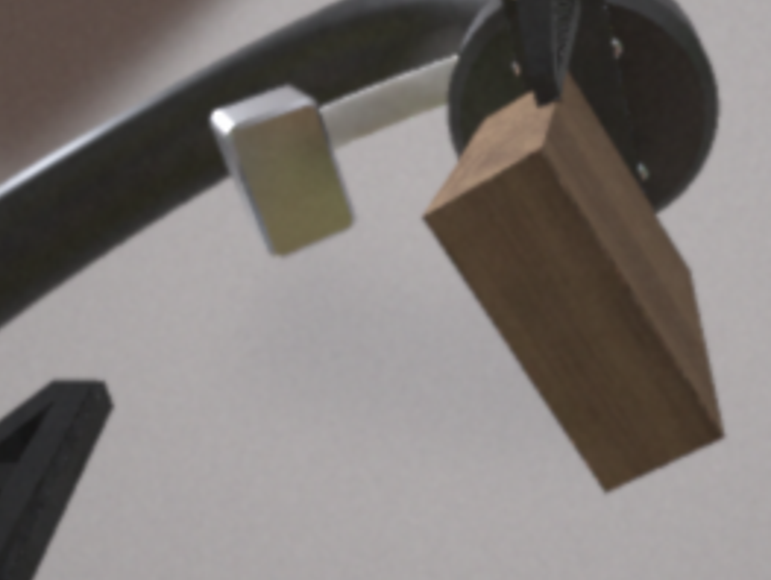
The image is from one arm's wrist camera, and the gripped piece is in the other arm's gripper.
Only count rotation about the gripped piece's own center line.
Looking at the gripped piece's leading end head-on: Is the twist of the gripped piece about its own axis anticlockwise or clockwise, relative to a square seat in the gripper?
anticlockwise
